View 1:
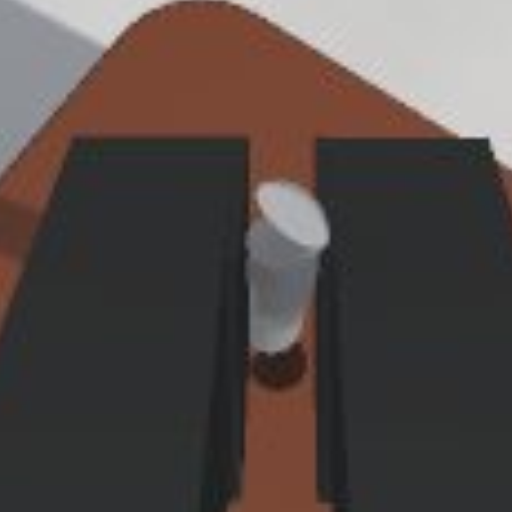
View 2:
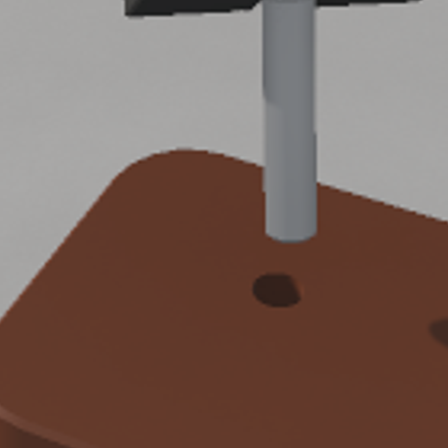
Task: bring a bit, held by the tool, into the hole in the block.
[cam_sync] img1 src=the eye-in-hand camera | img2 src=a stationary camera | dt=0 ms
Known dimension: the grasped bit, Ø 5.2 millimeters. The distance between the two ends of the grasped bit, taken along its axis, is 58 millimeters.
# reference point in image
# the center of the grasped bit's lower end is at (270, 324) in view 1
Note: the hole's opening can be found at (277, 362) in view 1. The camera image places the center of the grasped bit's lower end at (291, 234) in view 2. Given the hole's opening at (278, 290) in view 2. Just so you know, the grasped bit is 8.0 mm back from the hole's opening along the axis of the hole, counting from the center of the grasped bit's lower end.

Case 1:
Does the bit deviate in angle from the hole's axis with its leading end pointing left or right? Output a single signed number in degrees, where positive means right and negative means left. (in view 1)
-1
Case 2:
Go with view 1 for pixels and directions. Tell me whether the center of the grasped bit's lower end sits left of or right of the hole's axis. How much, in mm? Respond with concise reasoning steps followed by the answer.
Leading end at (270, 324), hole at (277, 362)
Gap along the axis ≈ 8.0 mm
Pushed straight in, it lands at (270, 355)
Its miss has a component of 8.1 px left
Scale that way ≈ 10.93 px/mm
Offset = 8.1 / 10.93 = 0.7 mm
Answer: 0.7 mm left
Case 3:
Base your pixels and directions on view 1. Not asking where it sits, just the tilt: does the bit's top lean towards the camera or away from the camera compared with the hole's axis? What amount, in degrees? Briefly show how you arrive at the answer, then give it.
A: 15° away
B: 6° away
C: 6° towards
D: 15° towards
If it were straight, the bit would be seen about 21° from end-on
It's seen about 6° from end-on
Its top leans 21 - 6 = 15° towards the camera, so its leading end points away from the camera
Answer: D
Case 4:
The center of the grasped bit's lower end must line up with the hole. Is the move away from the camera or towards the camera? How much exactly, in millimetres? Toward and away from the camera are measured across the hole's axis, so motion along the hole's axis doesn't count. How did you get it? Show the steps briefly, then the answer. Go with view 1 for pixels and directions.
View 1: leading end at (270, 324), hole at (277, 362)
View 2: leading end at (291, 234), hole at (278, 290)
Let g be the gap along the axis, d the offset away from view 1's camera, and s the offset to the right in view 1
s ≈ -0.7 mm
In view 1 it looks 3.4 mm out along the axis: 0.35 g + 0.94 d + 0.01 s = 3.4
In view 2 it looks 5.7 mm out along the axis: 0.76 g - 0.63 d - 0.16 s = 5.7
Solving: g = 7.9 mm, d = 0.7 mm
Answer: 0.7 mm towards
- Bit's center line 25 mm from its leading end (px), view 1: (277, 287)
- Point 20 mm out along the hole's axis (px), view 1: (280, 278)
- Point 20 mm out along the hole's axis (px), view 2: (290, 136)
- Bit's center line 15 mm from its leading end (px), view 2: (289, 97)
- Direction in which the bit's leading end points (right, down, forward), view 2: [0.04, 0.94, 0.33]
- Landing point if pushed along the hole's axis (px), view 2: (286, 293)
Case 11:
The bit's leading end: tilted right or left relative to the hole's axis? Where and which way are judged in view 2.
Right
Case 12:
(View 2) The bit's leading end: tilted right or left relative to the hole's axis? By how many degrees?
5° right
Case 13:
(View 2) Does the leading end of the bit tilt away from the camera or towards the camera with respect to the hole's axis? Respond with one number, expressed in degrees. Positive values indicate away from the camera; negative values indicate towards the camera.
-14
